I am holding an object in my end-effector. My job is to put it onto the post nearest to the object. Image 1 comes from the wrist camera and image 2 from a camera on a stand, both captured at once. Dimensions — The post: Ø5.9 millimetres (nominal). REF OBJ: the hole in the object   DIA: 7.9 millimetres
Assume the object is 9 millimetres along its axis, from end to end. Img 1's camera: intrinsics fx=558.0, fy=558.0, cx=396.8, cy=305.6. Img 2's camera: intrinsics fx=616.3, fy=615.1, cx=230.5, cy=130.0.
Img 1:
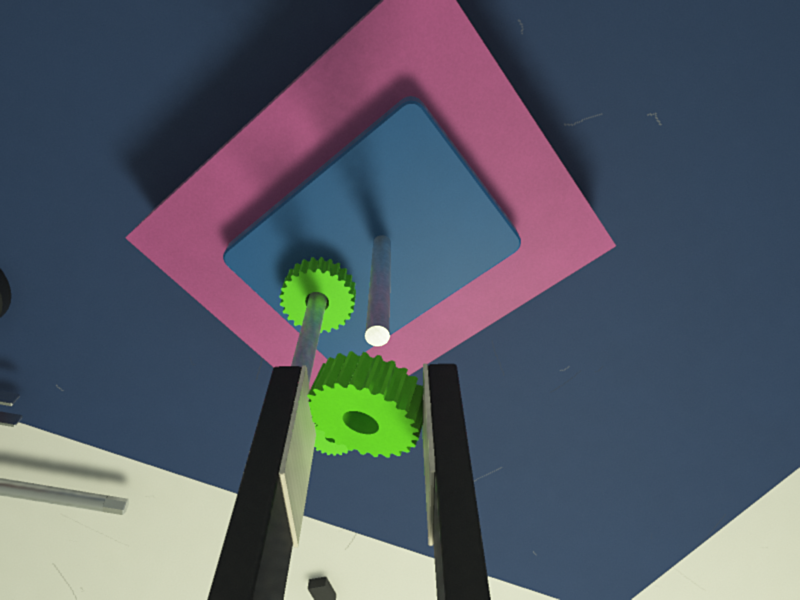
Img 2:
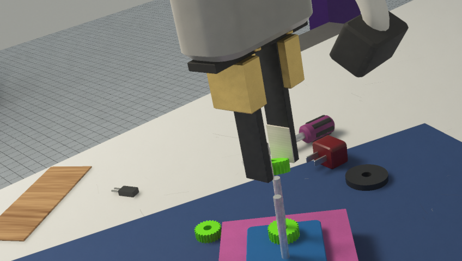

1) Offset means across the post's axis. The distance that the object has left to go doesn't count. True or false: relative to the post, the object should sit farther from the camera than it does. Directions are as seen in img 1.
False

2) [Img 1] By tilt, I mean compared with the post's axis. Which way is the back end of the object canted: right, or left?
It's canted left.

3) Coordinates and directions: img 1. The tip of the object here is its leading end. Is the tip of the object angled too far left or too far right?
Too far right

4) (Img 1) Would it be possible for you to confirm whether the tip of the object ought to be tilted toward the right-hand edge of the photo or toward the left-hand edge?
It ought to be tilted toward the left-hand edge.

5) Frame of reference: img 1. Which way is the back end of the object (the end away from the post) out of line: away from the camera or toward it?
Away from the camera

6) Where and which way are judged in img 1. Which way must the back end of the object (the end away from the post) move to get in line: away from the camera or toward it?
Toward it
